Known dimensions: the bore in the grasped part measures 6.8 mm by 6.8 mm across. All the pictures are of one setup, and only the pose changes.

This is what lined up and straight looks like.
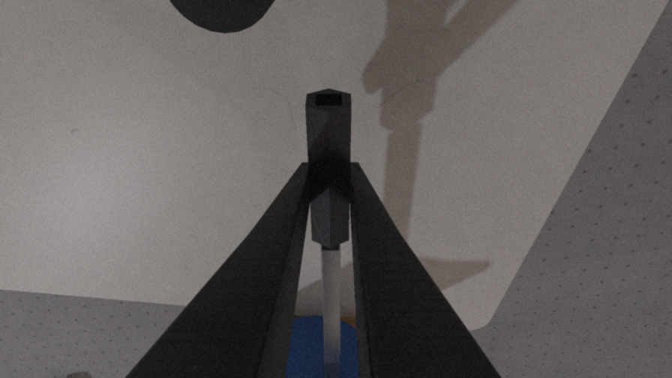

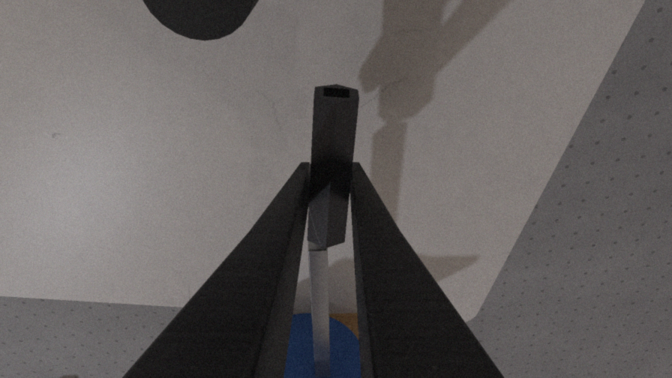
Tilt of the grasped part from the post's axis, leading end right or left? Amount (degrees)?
Left, 4.5°

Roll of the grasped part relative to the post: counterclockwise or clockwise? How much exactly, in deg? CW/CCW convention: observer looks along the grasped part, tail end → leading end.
Clockwise, 1.8°

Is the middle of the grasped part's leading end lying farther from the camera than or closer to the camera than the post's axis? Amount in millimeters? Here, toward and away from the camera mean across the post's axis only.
Closer, 2.1 mm

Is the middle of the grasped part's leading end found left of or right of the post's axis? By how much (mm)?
Right, 2.7 mm
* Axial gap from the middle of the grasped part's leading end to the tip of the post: 5.4 mm

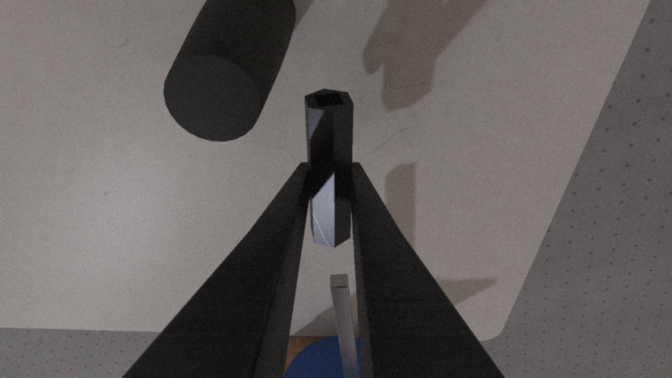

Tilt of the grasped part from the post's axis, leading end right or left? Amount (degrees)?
Left, 5.4°

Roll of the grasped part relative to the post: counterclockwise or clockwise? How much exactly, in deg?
Counterclockwise, 11.7°

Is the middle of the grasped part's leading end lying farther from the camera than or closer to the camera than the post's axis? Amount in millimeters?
Closer, 3.1 mm

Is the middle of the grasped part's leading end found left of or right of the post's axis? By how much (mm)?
Left, 0.5 mm
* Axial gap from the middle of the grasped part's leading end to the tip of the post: 25.9 mm

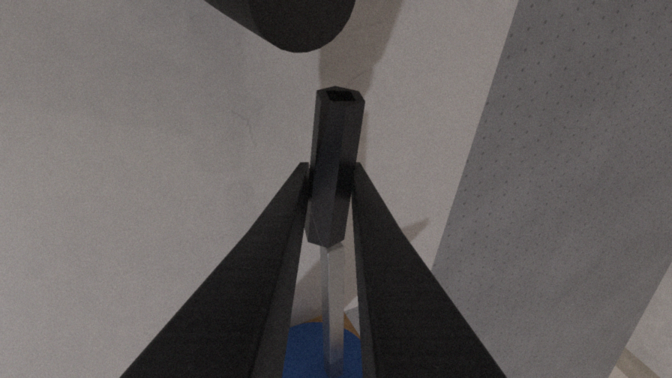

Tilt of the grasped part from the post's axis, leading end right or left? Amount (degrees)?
Left, 6.4°

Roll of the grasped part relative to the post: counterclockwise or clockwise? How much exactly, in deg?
Clockwise, 15.8°

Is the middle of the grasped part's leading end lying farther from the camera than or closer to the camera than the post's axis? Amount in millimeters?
Closer, 2.8 mm

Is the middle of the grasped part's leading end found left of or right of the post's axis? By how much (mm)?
Left, 2.5 mm
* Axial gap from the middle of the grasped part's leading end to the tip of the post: 6.8 mm
